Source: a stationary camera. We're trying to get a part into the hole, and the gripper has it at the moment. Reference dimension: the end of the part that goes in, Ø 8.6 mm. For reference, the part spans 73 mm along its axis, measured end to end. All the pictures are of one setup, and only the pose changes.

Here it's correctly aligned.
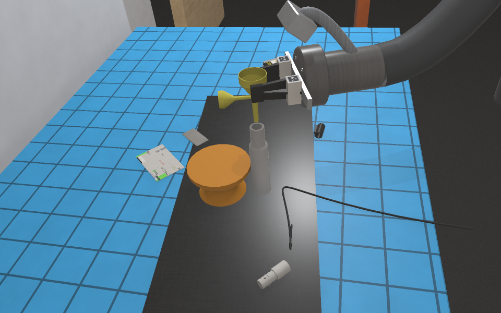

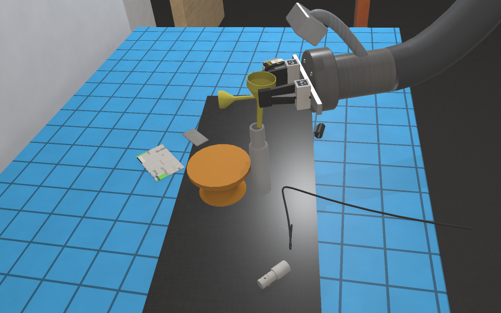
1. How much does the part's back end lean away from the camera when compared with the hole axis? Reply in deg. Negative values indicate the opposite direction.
0.3

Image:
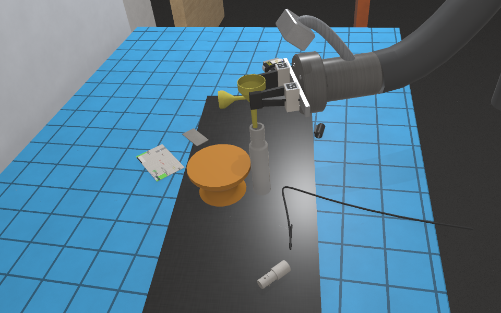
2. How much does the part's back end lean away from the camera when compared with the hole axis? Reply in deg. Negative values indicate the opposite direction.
0.2
